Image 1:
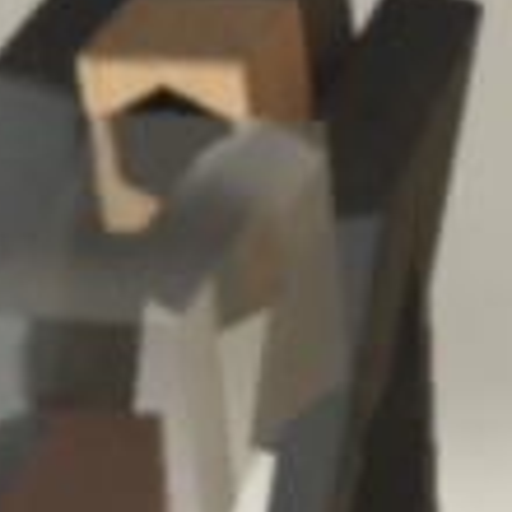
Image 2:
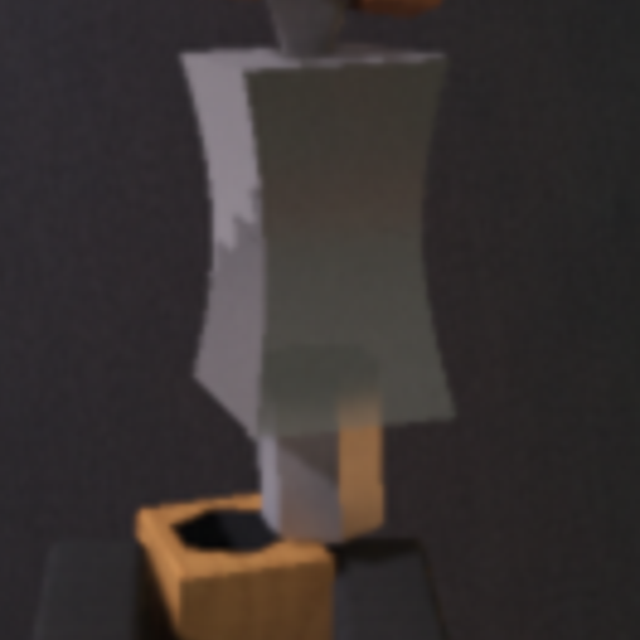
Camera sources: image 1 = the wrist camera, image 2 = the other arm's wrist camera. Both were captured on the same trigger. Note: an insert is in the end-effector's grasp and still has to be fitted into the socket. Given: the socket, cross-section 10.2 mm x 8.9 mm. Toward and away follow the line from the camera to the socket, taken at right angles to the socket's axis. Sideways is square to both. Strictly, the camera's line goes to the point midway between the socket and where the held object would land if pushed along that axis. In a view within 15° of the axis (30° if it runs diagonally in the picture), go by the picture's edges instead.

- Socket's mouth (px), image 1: (174, 150)
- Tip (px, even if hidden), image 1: (271, 180)
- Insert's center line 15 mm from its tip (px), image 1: (195, 283)
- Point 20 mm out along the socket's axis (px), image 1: (59, 302)
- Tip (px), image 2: (322, 523)
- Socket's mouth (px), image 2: (232, 530)
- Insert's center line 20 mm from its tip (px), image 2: (314, 269)
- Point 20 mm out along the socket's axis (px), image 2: (225, 279)
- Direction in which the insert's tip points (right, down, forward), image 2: [0.04, 0.99, 0.12]
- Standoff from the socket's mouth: 0 mm
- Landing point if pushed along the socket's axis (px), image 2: (322, 527)
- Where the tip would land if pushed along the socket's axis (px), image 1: (273, 178)

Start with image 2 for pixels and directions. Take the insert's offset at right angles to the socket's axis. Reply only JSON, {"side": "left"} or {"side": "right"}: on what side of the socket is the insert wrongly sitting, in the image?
{"side": "right"}

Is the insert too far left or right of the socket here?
right

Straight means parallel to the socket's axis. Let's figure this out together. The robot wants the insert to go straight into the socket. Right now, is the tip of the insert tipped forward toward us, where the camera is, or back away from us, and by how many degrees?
Forward toward us, 3 degrees.

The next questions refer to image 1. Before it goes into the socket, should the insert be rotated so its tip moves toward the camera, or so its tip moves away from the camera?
It should be rotated so its tip moves toward the camera.
